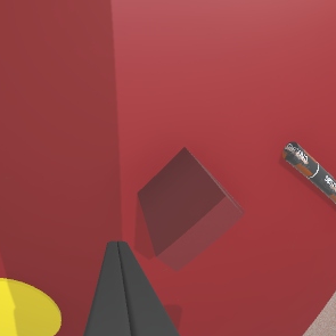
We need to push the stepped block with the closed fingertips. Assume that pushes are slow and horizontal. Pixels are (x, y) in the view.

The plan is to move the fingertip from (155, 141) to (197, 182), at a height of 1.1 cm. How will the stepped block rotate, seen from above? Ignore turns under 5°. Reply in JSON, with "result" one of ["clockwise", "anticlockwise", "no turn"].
{"result": "clockwise"}
